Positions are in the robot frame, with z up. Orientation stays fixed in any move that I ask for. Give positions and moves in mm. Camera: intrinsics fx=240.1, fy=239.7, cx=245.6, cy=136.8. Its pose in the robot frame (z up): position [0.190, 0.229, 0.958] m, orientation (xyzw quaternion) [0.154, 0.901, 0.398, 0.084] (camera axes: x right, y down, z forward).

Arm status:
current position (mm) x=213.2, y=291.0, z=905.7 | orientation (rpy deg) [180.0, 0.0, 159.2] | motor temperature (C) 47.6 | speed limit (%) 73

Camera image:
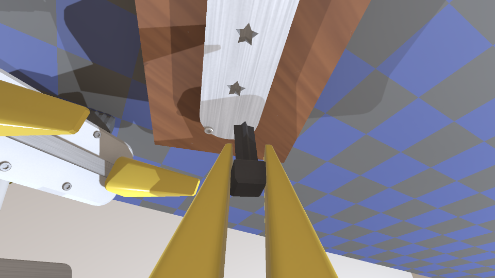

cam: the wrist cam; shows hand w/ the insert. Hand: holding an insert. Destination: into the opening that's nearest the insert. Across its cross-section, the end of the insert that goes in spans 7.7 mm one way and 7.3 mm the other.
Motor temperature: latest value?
47.6 C
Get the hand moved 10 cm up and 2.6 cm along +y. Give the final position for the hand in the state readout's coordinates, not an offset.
x=213.2, y=317.0, z=1005.7
